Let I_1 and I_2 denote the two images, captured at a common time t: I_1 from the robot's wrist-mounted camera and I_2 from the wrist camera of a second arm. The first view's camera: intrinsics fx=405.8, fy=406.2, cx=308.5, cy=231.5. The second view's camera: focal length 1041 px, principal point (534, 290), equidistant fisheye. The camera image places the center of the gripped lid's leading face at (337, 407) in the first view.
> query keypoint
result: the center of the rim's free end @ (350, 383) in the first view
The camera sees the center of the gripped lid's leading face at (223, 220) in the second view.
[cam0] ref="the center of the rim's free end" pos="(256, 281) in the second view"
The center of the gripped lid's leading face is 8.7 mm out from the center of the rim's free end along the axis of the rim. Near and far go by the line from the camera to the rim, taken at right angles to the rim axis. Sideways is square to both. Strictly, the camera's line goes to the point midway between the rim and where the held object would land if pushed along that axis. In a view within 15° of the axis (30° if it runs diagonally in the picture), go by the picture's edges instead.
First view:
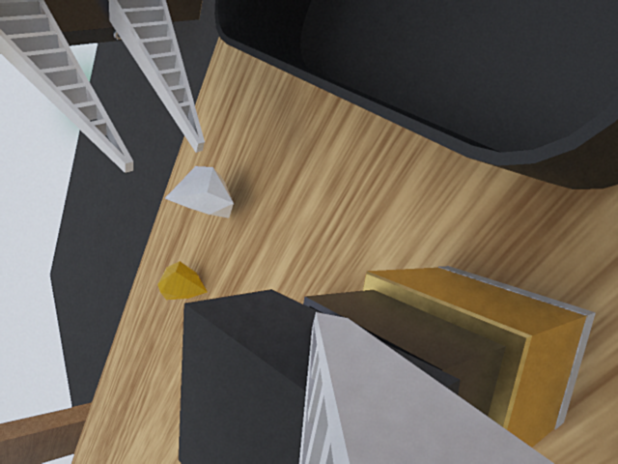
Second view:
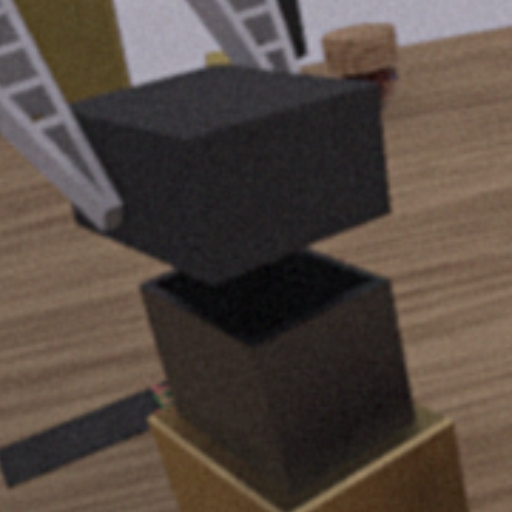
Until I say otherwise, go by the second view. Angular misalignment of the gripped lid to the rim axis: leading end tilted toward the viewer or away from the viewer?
toward
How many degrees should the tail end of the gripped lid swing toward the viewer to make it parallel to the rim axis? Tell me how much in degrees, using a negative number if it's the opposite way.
2
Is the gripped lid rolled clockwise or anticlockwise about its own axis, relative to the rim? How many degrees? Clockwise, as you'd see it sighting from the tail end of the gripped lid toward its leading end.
3° anticlockwise
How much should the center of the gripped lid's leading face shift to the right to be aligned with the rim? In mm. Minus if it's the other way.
2.6
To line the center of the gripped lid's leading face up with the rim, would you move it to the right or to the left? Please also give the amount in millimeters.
2.6 mm right
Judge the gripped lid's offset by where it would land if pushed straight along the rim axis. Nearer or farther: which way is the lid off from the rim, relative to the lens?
Farther
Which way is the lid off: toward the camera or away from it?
Away from the camera, 4.2 mm.
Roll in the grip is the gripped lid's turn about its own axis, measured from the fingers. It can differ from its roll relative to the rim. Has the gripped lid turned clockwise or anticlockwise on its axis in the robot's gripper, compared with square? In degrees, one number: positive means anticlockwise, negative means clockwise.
5
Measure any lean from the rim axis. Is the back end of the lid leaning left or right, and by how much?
Right, 4°
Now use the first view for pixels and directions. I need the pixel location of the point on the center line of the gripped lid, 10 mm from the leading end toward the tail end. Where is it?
(290, 428)
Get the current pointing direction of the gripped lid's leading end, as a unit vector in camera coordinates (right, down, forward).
[0.76, -0.04, 0.65]
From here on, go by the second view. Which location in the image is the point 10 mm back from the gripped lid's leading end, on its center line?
(213, 153)
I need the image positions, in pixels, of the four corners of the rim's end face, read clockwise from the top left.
(137, 284), (260, 229), (391, 279), (251, 349)
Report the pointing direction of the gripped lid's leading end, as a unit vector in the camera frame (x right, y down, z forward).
[0.05, 0.91, 0.40]
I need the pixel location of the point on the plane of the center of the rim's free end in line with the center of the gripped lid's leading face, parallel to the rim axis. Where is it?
(237, 274)
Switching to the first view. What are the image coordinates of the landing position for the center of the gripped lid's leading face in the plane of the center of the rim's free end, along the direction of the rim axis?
(370, 394)
